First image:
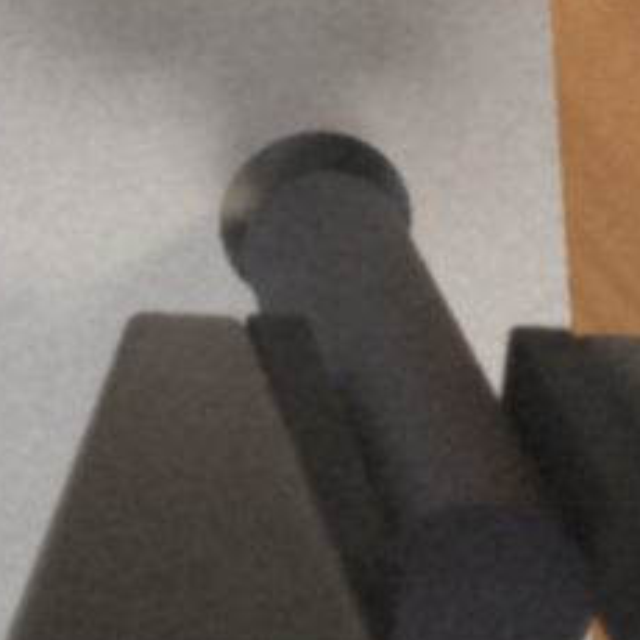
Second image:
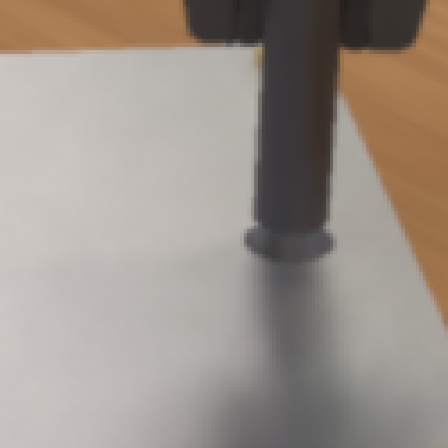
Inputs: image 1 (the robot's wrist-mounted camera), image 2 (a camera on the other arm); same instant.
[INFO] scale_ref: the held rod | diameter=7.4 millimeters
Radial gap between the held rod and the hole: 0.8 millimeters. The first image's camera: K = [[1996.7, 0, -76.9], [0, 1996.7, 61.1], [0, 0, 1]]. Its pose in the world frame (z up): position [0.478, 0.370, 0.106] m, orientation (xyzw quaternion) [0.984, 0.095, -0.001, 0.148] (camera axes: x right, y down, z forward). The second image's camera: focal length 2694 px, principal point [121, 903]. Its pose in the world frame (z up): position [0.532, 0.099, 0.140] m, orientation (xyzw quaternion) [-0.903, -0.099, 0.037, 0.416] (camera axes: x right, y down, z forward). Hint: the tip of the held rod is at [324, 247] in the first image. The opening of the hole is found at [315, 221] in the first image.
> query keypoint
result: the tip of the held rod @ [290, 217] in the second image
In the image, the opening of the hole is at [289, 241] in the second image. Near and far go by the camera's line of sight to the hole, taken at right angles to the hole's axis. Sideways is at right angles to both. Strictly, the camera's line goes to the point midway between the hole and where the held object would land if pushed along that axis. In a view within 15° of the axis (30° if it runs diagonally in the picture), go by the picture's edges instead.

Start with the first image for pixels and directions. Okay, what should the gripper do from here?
It's lined up and straight, so push it straight in.
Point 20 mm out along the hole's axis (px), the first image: [398, 417]
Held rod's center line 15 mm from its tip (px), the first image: [386, 394]
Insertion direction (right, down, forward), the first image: [0.03, -0.29, 0.96]
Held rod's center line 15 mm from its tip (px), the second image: [300, 68]
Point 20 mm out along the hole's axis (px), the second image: [301, 42]
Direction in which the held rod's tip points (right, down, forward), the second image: [-0.02, 0.76, 0.65]
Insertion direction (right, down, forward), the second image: [-0.02, 0.76, 0.65]
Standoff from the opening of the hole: 2.6 mm
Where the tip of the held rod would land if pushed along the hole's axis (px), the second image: [289, 242]
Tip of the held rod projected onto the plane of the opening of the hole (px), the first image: [315, 225]
